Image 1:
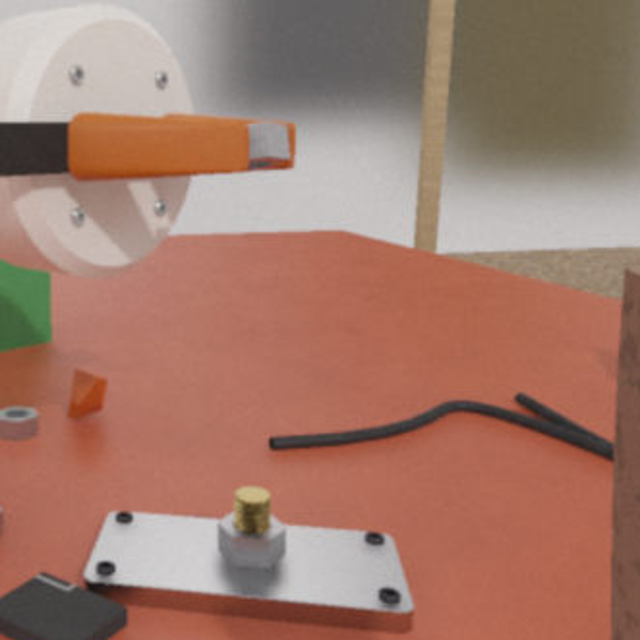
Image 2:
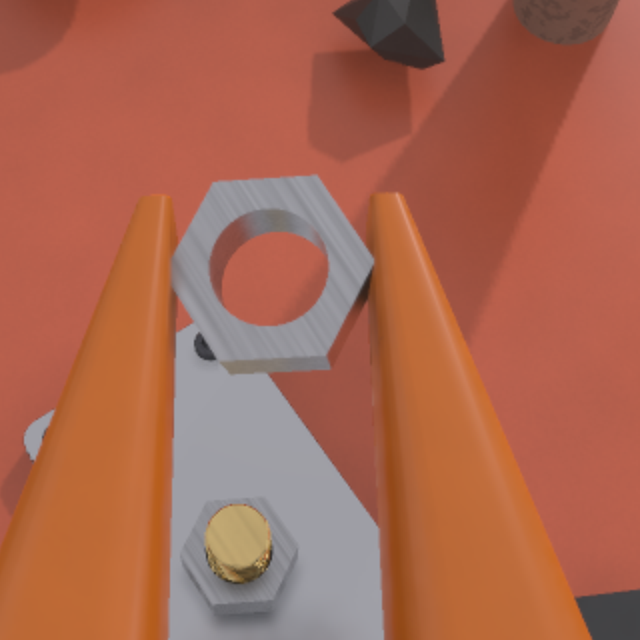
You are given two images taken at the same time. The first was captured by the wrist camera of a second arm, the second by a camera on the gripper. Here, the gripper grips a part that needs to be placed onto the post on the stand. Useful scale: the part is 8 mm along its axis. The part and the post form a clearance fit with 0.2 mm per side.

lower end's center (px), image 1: (251, 165)
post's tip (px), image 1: (252, 493)
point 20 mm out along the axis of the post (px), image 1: (255, 423)
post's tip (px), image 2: (237, 534)
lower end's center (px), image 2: (277, 286)
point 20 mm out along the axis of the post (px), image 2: (233, 497)
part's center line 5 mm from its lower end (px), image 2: (272, 275)
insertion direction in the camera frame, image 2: [0.01, 0.47, 0.88]
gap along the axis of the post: 88 mm
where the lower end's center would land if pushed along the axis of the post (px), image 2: (278, 529)
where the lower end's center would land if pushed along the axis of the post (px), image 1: (241, 501)

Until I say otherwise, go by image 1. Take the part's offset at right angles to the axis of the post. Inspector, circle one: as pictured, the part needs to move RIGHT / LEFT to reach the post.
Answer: Right

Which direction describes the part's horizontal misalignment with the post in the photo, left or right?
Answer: Left

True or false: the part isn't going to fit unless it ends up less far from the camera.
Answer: False

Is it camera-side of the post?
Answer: Yes.

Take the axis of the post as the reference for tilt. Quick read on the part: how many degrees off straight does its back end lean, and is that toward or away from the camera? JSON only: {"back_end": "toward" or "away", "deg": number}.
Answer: {"back_end": "away", "deg": 12}

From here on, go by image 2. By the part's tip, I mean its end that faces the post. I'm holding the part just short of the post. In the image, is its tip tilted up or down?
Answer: Up

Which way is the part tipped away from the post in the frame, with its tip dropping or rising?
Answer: rising
